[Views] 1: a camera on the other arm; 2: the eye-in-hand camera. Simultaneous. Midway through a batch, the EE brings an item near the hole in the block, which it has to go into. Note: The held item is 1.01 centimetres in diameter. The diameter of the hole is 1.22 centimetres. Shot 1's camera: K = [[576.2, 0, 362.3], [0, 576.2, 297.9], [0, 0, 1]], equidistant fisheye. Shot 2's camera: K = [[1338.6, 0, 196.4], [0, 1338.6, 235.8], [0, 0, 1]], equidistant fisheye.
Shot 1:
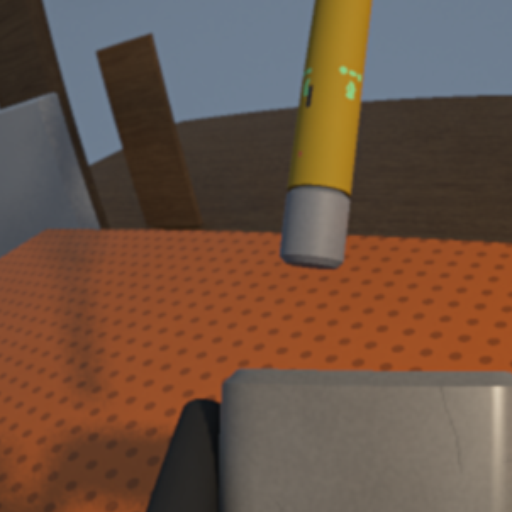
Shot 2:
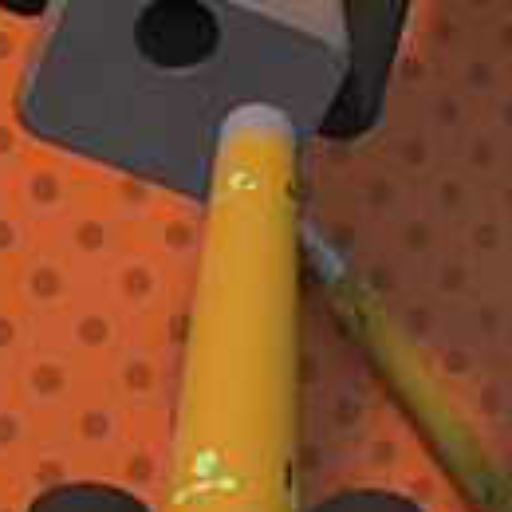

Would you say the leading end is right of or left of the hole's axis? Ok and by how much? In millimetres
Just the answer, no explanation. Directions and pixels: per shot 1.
Left, 13 mm
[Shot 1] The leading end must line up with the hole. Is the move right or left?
Right
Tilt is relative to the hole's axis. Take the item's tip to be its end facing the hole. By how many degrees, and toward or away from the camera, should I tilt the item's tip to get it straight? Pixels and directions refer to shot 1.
8.1 degrees, toward the camera.
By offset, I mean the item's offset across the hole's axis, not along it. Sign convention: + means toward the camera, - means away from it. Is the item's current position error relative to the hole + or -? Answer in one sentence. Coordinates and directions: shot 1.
The error is -.
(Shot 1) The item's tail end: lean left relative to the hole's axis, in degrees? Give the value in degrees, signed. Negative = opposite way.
-4.8
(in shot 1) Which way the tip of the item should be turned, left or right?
It should be turned to the right.
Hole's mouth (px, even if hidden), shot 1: (396, 374)
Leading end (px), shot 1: (310, 265)
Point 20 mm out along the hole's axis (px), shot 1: (396, 243)
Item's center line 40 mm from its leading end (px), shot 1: (338, 37)
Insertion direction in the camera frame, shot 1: [-0.01, 0.98, -0.20]
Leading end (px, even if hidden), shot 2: (257, 137)
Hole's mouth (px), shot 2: (177, 35)
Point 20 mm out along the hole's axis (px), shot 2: (169, 97)
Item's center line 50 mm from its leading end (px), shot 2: (245, 301)
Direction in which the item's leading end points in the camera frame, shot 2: [0.06, -0.39, 0.92]
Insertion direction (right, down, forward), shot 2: [0.04, -0.53, 0.85]
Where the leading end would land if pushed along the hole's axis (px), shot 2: (257, 82)
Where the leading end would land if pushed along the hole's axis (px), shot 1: (307, 374)
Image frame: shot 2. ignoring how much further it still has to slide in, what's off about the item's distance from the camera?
it's too far
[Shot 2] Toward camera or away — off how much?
7 mm away from the camera.
